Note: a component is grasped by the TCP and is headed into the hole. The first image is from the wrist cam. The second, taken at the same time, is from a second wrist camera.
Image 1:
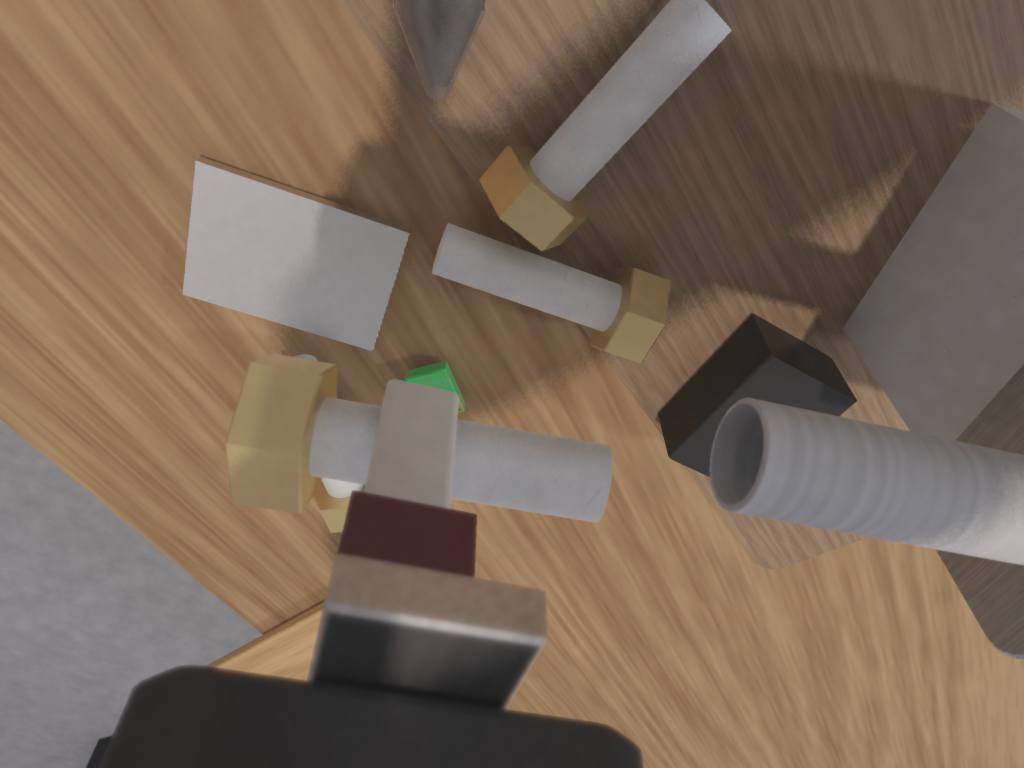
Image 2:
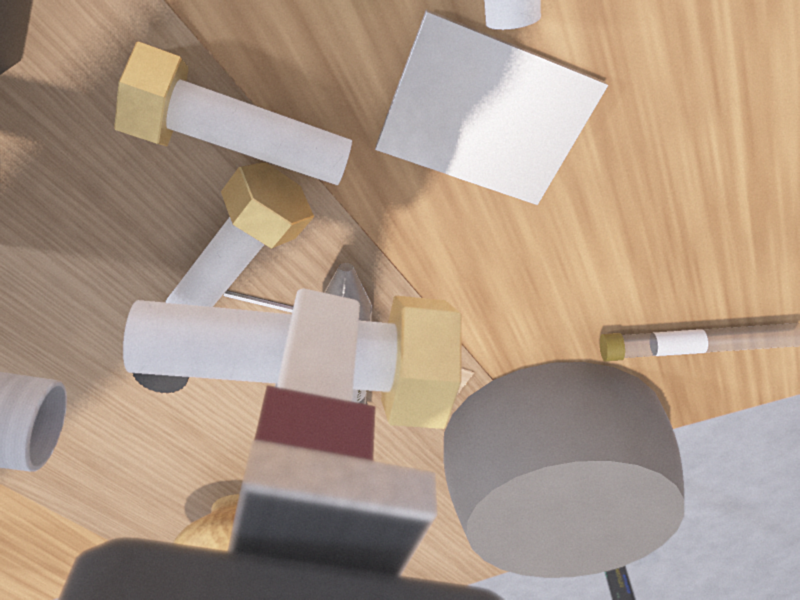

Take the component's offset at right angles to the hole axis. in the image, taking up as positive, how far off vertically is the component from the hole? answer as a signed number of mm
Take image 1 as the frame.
-11.2 mm
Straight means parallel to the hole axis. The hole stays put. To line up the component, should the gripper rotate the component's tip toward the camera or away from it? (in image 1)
Rotate the tip 5° away from the camera.
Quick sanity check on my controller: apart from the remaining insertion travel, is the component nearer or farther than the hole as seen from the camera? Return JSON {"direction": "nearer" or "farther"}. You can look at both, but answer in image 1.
{"direction": "farther"}
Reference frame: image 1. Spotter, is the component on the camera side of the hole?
No
